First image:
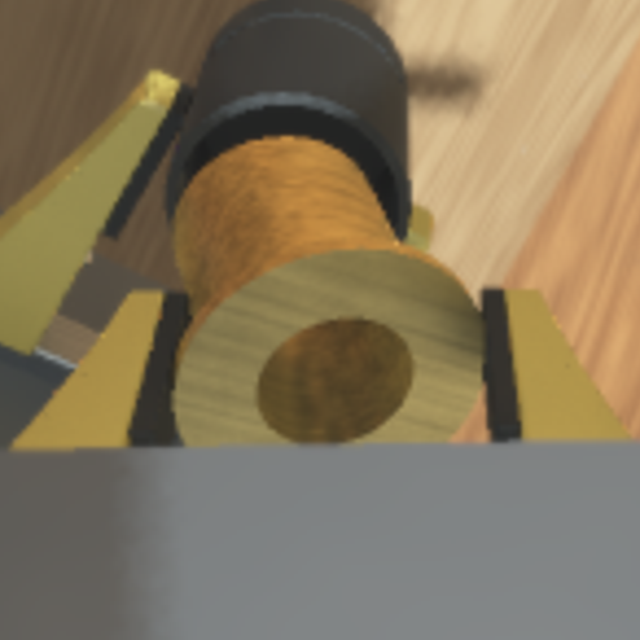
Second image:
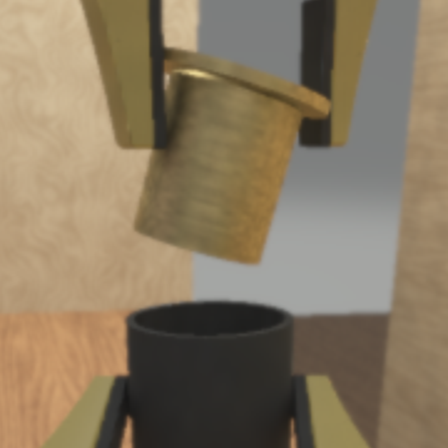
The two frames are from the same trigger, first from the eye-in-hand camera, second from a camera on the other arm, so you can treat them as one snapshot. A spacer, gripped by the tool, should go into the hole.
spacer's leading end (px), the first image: (275, 227)
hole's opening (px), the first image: (288, 207)
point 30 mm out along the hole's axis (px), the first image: (269, 339)
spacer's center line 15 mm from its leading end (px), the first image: (304, 302)
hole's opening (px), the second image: (209, 317)
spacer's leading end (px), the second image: (196, 246)
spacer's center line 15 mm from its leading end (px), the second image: (219, 161)
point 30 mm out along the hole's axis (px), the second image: (207, 140)
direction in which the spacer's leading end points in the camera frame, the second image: [-0.28, 0.93, 0.25]
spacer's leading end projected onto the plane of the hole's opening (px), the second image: (198, 313)
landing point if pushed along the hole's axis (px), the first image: (283, 179)
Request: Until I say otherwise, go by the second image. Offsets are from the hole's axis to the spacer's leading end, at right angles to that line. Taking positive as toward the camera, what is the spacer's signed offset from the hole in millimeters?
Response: -3 mm
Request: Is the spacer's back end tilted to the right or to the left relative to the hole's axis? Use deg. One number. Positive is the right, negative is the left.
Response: 16
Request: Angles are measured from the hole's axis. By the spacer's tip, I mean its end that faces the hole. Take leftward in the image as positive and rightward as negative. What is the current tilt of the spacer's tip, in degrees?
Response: 16°
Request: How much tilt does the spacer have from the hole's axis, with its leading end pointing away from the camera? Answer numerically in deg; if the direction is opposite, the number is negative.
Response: -3
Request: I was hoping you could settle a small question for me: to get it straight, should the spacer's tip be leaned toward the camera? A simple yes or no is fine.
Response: No
